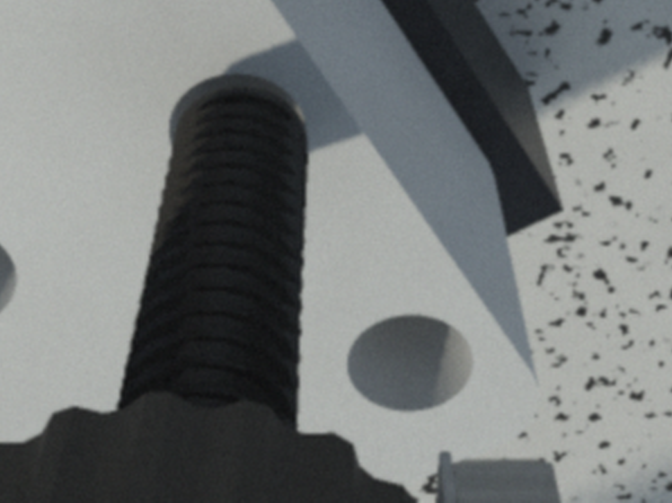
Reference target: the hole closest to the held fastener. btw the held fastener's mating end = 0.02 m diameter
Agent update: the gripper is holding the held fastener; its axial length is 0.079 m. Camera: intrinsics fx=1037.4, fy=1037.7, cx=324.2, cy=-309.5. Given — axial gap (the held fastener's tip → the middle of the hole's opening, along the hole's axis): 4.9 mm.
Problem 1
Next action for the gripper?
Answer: Shift the held fastener 1 mm left and 3 mm to the far side. Then push it straight in.
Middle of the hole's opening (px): [237, 131]
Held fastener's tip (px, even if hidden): [242, 139]
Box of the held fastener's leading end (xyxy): [181, 86, 303, 190]
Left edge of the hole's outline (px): [168, 125]
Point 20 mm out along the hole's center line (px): [225, 236]
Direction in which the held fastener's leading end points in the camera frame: [0.01, -0.27, 0.96]
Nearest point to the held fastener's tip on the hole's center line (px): [234, 154]
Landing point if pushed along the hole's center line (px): [244, 116]
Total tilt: 1°
